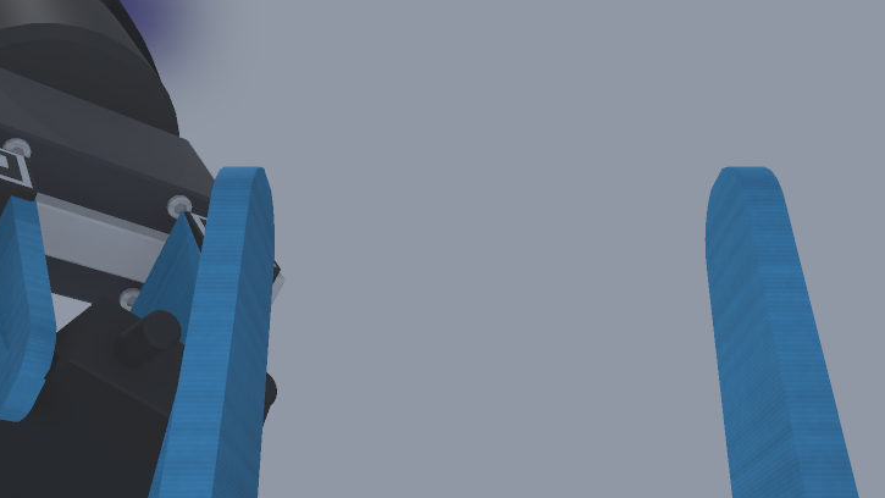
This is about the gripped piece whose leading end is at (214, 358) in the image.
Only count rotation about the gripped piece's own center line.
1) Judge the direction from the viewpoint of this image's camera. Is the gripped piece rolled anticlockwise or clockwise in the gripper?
Clockwise

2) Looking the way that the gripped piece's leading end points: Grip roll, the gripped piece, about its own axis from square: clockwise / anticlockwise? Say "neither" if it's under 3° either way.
Anticlockwise

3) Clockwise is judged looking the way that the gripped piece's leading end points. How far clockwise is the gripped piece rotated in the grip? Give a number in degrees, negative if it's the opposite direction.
-18

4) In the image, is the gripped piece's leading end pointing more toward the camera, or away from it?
Toward
